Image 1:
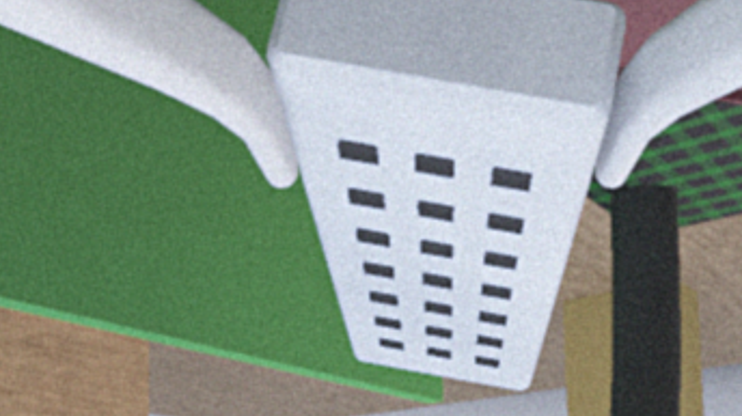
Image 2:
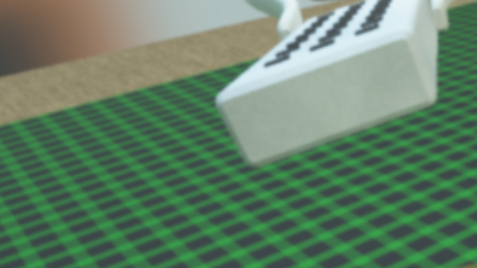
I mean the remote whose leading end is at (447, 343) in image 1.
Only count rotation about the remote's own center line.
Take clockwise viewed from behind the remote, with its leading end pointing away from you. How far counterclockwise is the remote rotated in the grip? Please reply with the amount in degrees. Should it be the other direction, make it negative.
-11
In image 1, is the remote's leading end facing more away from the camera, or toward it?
Away
